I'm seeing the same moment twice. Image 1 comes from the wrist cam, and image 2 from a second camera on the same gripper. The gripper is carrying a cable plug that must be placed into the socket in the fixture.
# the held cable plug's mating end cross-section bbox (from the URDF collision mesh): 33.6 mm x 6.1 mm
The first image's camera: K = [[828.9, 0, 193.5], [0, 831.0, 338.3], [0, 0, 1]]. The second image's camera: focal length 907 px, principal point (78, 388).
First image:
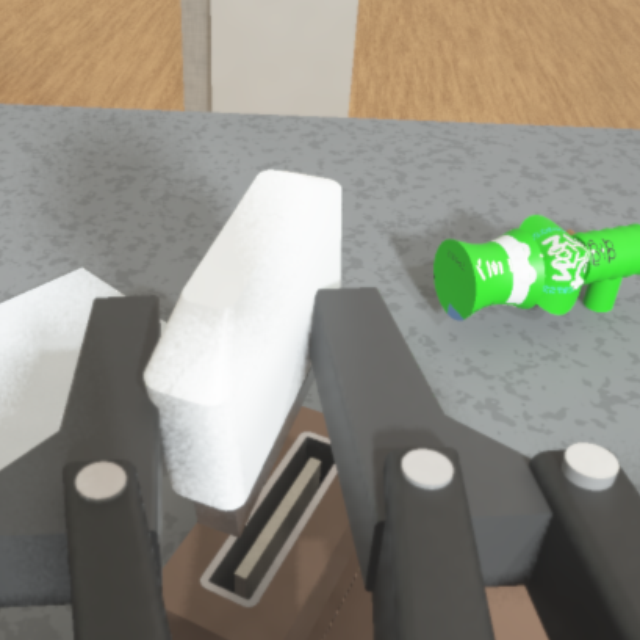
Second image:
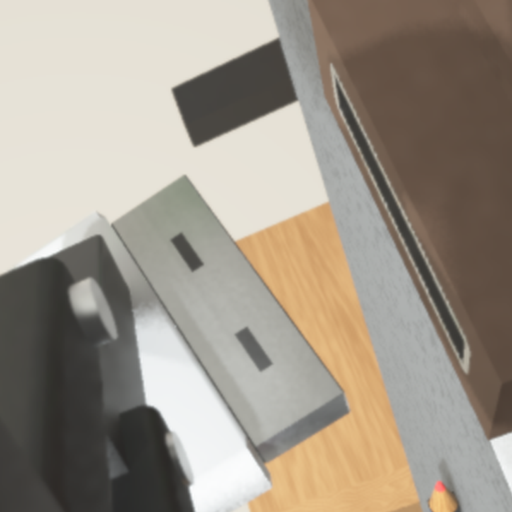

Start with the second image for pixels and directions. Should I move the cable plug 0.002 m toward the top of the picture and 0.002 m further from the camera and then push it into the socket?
No. That move goes the wrong way. Swing the cable plug's back end 11 degrees toward the top of the picture and 6 degrees further from the camera, pivoting on its leading end. Turn it 4 degrees clockwise, as seen from its back end. Shift the cable plug 0.002 m toward the top of the picture and 0.002 m nearer to the camera. Then slide it straight in.

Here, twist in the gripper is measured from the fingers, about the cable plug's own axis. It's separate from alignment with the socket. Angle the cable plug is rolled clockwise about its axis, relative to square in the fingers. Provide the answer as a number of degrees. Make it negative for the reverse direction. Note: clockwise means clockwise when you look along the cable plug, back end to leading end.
28

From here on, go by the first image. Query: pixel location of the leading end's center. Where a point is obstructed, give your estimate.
(266, 434)

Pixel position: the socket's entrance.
(281, 510)

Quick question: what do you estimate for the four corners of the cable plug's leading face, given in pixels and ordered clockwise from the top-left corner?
(289, 346), (325, 356), (239, 539), (197, 524)

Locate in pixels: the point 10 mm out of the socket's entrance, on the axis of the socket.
(283, 463)

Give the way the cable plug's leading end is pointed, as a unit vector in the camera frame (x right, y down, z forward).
[0.12, 0.67, 0.73]

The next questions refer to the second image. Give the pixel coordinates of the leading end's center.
(263, 285)

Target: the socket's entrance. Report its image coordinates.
(396, 212)

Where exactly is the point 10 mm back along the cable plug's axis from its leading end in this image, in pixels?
(187, 334)

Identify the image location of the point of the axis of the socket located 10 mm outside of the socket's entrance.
(305, 250)

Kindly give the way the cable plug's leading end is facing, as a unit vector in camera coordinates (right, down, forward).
[0.83, -0.54, -0.13]

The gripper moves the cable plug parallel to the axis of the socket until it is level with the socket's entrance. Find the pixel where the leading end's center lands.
(400, 230)

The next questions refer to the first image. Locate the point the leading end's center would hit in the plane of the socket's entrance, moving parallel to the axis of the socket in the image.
(263, 507)
